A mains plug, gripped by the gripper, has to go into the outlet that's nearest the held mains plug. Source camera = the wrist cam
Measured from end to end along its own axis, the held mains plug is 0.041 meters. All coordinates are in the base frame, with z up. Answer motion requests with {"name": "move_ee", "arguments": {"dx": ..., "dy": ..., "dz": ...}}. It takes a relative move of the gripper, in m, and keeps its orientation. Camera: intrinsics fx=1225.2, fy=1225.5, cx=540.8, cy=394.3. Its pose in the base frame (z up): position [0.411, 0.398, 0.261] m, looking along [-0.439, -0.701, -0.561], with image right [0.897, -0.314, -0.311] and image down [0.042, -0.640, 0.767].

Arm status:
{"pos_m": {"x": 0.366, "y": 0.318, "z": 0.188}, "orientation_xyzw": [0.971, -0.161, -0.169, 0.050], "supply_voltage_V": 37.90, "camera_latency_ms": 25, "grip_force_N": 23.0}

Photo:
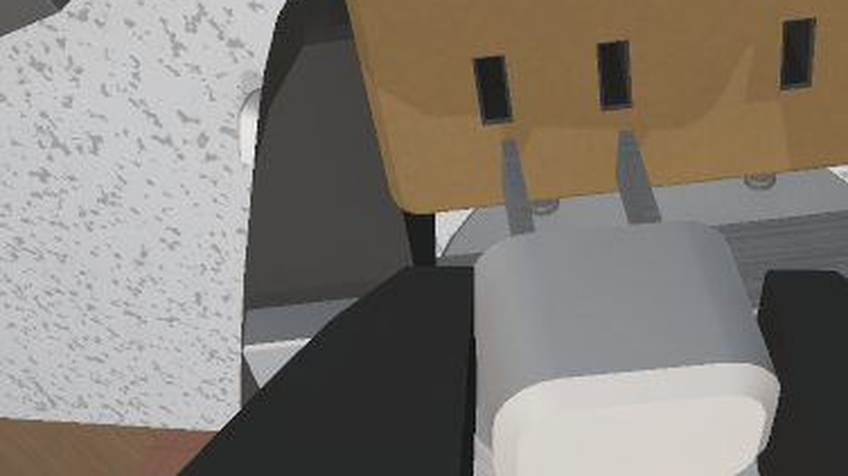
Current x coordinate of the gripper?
0.366

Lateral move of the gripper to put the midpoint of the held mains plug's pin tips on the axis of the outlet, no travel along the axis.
{"name": "move_ee", "arguments": {"dx": 0.001, "dy": 0.009, "dz": -0.001}}
